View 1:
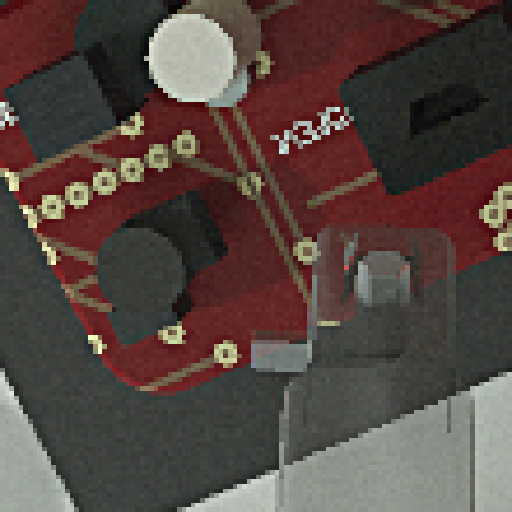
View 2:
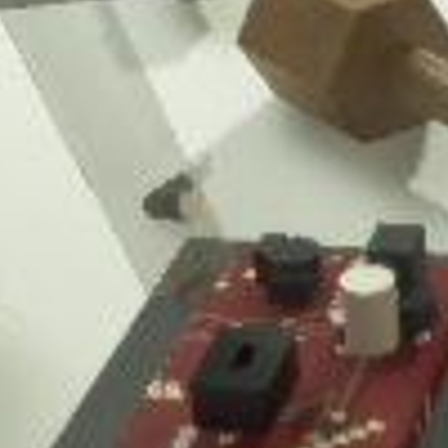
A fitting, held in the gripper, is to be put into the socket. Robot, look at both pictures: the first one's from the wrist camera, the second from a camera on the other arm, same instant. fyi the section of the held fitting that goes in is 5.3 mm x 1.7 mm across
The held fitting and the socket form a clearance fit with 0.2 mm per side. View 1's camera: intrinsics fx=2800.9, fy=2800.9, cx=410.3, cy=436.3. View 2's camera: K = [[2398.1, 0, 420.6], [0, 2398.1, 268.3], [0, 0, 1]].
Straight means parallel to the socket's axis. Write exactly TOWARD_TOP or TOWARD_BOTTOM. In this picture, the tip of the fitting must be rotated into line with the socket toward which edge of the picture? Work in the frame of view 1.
TOWARD_BOTTOM
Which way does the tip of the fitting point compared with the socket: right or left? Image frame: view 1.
Left
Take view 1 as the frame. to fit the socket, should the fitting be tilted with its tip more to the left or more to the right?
right
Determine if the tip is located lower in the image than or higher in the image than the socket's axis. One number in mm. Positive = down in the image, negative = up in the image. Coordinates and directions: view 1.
9.1
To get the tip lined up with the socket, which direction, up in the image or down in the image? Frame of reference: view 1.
up
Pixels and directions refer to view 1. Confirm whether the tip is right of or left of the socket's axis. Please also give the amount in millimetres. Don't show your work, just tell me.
4.0 mm left
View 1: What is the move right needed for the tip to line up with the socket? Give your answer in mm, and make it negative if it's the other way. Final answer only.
4.0
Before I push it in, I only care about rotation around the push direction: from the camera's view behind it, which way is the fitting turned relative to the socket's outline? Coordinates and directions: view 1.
Clockwise
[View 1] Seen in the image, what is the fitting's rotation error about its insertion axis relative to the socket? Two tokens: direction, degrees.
clockwise 30
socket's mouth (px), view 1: (444, 106)
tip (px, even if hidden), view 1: (384, 236)
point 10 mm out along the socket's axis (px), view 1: (419, 139)
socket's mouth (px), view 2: (242, 356)
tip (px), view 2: (207, 308)
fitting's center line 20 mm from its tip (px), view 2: (128, 153)
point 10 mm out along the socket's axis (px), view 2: (234, 275)
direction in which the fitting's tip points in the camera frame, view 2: [0.39, 0.84, 0.38]
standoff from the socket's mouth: 1.1 mm
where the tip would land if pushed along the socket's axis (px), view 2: (208, 317)
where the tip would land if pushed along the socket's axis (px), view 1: (387, 232)
